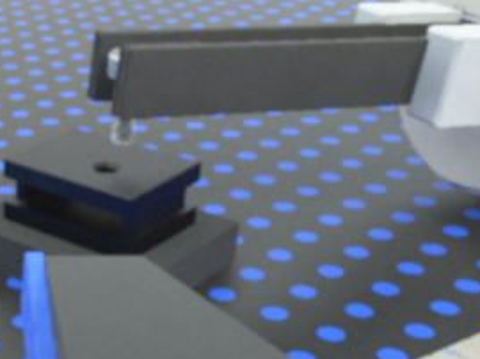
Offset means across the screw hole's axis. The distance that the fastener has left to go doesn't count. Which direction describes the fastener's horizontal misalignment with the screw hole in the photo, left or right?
Right

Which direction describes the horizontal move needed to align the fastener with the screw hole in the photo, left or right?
Left

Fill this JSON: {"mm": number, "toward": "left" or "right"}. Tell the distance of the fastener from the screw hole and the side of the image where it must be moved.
{"mm": 4.1, "toward": "left"}

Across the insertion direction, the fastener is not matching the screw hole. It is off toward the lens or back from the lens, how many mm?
Back from the lens, 2.5 mm.
